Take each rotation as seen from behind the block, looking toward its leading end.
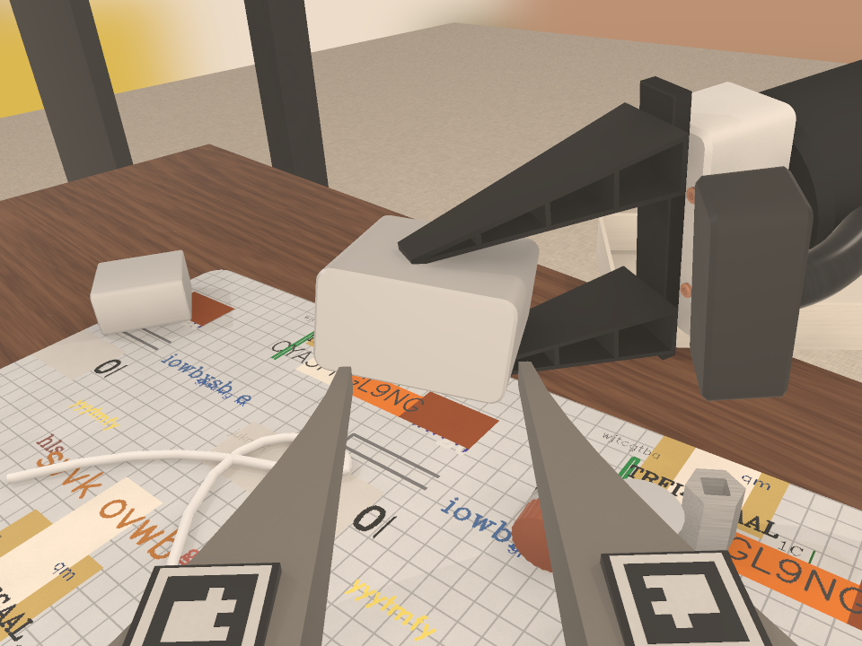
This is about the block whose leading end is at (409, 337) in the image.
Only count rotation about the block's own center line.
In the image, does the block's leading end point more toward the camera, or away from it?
toward

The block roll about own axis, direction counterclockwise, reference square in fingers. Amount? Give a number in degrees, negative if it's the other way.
11

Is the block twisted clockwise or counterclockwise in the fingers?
counterclockwise
